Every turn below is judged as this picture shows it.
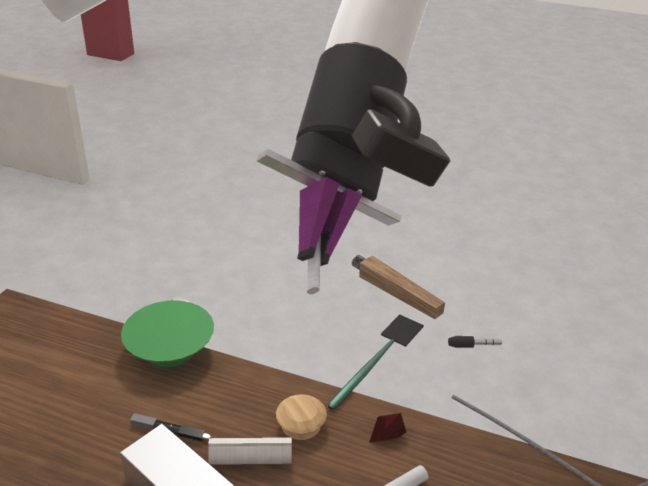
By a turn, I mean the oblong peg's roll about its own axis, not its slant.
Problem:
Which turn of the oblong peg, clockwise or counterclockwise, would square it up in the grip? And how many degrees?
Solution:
14° counterclockwise

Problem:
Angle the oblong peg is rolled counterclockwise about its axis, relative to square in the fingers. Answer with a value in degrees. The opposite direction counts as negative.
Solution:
-14

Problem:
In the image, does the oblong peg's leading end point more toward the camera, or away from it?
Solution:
toward
